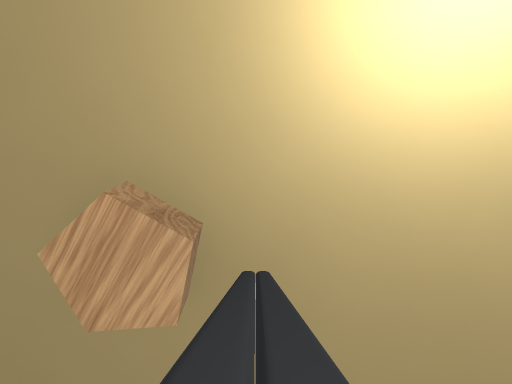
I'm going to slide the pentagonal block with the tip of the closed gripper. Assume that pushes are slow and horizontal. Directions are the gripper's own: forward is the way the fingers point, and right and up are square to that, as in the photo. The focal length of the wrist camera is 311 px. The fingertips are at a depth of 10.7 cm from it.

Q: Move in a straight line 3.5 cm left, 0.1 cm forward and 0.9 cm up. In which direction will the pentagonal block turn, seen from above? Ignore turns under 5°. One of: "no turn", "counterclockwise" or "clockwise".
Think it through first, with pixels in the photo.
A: The push goes from (255, 280) to (152, 254).
In the photo, it goes mostly left.
The center of mass is at (130, 259).
The push's line passes above the center of mass.
Pushing left, above the center of mass, turns it counterclockwise.
Answer: counterclockwise
